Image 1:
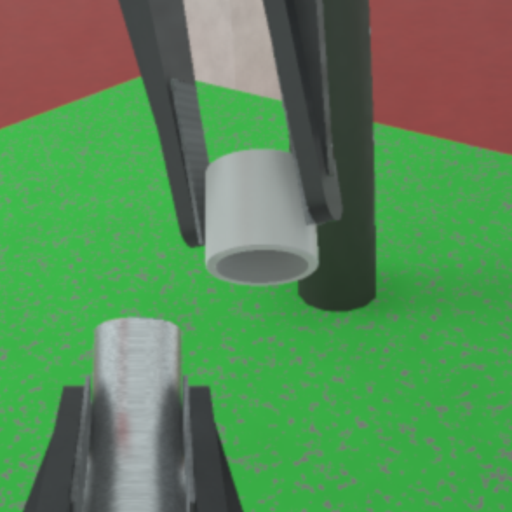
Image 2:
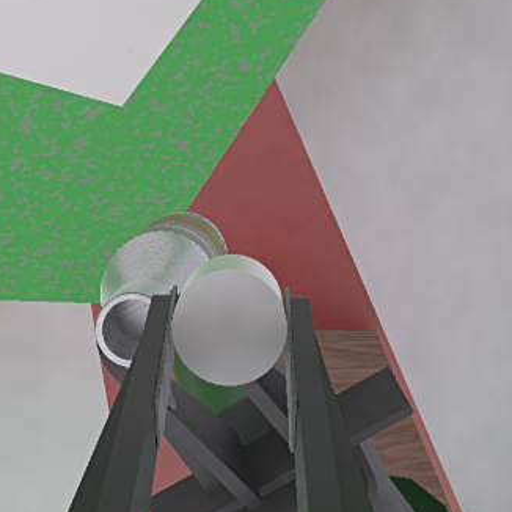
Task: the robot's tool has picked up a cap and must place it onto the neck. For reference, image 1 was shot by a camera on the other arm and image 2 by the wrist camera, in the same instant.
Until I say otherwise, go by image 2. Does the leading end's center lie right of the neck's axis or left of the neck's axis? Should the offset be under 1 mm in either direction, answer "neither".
Right
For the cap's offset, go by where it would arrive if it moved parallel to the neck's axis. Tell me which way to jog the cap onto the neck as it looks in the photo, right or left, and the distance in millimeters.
Left, 21.3 millimeters
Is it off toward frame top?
Yes
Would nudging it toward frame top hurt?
Yes
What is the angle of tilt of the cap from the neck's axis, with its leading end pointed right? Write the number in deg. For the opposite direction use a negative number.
-1
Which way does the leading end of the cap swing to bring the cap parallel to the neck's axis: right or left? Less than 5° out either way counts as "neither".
neither
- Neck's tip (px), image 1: (137, 330)
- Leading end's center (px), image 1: (261, 267)
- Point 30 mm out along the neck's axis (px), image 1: (139, 180)
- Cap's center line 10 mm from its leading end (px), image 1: (260, 216)
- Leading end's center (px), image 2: (231, 305)
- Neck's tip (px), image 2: (132, 329)
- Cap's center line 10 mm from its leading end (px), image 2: (230, 316)
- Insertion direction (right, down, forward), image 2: [0.04, 0.04, 1.00]
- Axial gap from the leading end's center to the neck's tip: 10.6 mm
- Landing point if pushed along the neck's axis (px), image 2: (233, 294)
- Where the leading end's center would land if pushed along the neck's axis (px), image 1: (265, 323)
